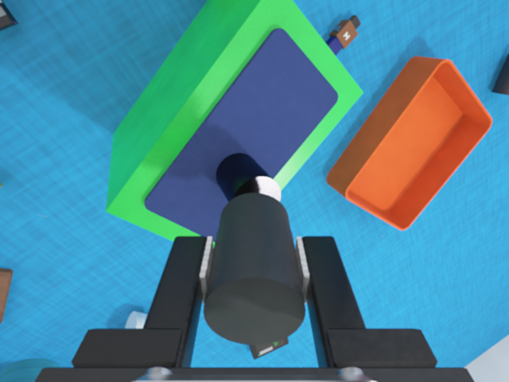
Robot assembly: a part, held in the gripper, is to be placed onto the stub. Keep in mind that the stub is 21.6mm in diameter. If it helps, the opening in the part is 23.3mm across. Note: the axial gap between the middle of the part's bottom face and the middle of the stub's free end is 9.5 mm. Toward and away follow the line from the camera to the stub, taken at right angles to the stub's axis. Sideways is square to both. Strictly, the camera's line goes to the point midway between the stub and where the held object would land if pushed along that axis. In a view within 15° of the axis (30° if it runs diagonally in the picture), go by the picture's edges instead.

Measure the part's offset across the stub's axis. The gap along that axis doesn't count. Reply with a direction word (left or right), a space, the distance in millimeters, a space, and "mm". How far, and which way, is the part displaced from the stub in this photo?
left 6.0 mm
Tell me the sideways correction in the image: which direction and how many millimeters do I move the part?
Right, 6.0 mm
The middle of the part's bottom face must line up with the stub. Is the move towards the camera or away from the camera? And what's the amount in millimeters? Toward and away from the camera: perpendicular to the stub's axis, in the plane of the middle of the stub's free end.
towards, 0.8 mm
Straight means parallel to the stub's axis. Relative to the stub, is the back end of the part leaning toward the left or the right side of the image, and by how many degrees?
Toward the left side, 19 degrees
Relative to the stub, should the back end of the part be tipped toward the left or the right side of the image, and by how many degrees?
Toward the right side, 19 degrees
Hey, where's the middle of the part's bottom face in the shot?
(254, 221)
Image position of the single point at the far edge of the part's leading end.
(269, 245)
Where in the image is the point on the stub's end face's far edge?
(268, 216)
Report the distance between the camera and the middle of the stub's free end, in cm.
12.6 cm
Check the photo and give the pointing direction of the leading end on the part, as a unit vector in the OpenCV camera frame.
[0.00, -0.51, 0.86]
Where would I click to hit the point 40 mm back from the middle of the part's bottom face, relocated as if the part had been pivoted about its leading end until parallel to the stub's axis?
(304, 297)
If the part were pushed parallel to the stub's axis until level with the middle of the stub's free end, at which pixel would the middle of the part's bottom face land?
(246, 209)
